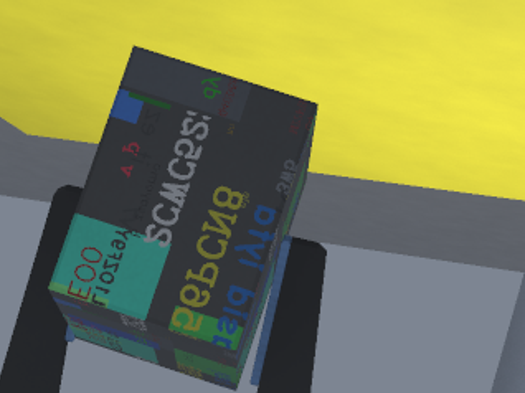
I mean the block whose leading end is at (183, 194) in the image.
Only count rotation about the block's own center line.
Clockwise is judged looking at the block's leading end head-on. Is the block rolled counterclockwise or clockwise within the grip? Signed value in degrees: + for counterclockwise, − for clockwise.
-5
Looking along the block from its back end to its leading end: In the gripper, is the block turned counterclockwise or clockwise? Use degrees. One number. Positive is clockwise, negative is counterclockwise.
-5
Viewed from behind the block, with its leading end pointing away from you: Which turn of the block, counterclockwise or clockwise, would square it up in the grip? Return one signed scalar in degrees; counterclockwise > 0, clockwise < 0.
-5
